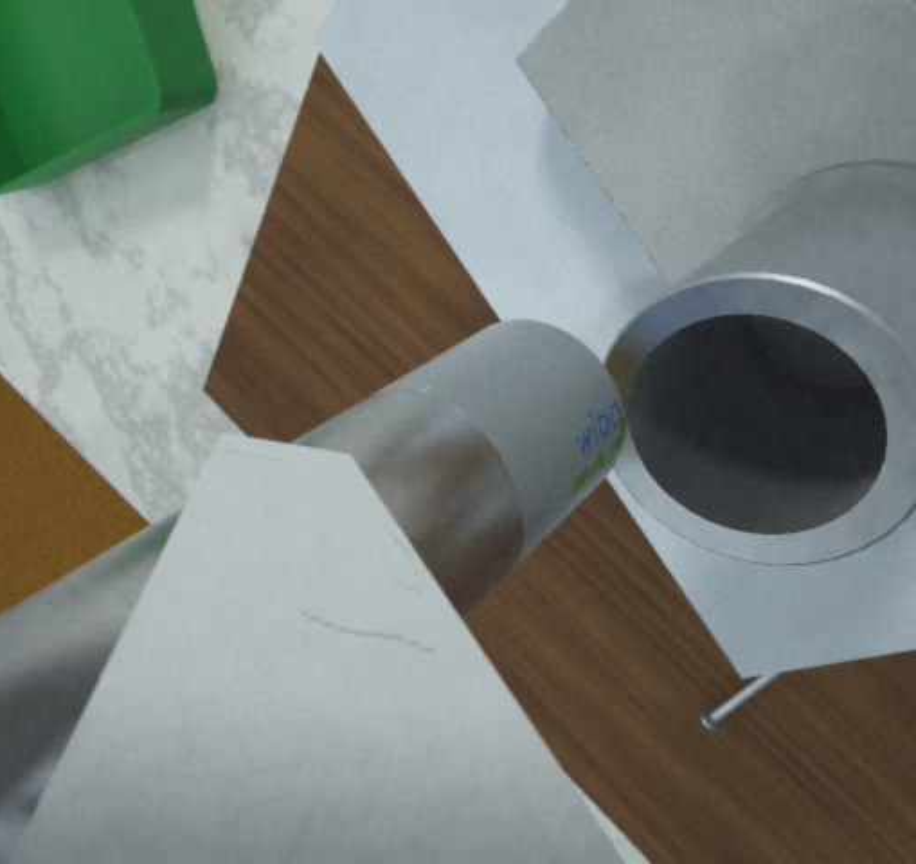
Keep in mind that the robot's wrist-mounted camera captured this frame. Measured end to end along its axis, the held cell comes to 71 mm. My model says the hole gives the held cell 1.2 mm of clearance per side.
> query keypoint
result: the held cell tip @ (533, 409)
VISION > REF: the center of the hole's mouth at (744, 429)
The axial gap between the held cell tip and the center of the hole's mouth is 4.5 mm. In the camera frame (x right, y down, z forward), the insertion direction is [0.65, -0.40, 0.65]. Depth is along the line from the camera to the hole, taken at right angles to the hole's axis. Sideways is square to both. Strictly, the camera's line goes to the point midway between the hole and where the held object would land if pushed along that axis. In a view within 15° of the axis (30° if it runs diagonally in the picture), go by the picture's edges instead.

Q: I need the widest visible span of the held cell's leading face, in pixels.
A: 192 px

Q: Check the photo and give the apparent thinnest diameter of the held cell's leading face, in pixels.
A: 155 px

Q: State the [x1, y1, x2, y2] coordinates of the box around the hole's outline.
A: [628, 314, 886, 534]

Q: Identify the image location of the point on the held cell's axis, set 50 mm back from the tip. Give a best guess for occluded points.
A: (183, 680)

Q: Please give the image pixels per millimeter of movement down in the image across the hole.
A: 10.8

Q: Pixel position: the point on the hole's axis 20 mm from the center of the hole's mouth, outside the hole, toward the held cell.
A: (667, 525)

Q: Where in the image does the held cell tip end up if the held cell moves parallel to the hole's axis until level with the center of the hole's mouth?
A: (552, 394)

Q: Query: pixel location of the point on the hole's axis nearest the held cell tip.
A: (729, 447)

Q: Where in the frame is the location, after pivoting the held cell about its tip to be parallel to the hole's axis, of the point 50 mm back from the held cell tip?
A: (183, 680)

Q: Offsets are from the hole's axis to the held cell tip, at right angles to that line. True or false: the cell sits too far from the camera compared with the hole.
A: True

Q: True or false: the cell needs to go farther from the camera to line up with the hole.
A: False
